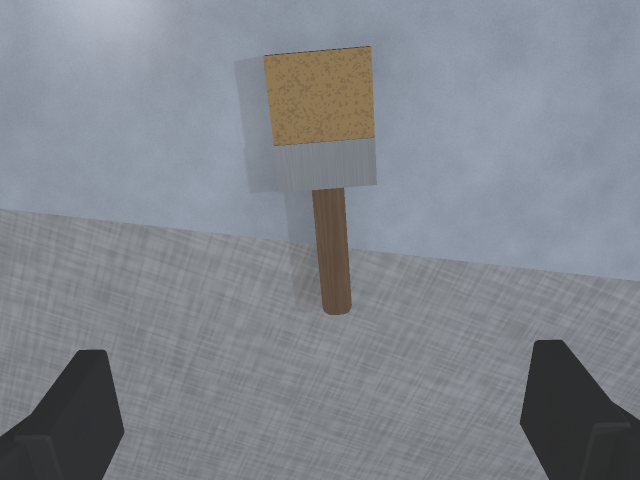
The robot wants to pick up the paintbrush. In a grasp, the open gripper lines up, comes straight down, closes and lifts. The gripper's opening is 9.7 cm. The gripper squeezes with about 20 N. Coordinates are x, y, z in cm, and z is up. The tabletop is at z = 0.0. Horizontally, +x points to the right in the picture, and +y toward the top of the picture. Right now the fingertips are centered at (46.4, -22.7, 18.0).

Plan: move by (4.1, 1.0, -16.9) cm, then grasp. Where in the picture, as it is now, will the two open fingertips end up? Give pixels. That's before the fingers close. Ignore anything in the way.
(304, 168) and (481, 165)

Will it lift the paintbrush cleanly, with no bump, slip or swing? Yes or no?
No
